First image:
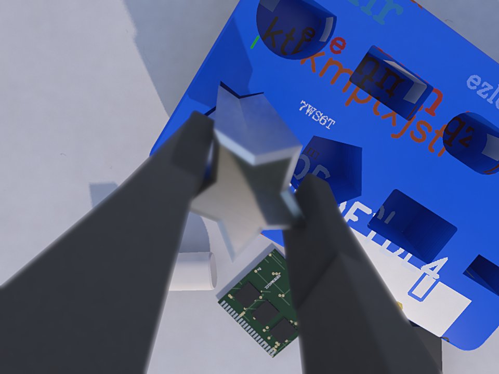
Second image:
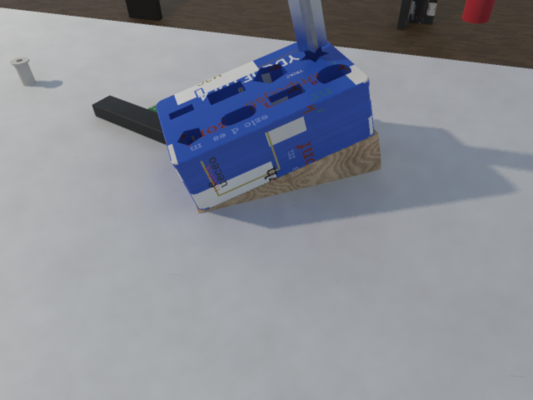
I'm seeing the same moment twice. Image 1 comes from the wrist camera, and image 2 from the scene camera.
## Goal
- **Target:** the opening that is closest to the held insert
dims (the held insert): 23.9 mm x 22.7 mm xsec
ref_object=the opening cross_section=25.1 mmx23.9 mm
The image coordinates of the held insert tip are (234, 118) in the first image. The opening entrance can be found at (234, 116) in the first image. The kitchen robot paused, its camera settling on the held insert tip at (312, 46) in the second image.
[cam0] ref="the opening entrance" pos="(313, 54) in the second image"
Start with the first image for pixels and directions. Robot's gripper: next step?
Roll the held insert 3° clockwise, as seen from its tail end. Then push it straight in.
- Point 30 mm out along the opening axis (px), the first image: (235, 133)
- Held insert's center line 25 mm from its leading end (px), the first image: (236, 132)
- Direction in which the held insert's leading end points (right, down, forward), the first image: [-0.05, -0.29, 0.96]
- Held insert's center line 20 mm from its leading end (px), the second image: (308, 23)
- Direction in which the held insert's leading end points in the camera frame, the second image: [0.25, 0.64, 0.73]
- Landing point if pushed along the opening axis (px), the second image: (314, 54)
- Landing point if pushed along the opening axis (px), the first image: (234, 115)
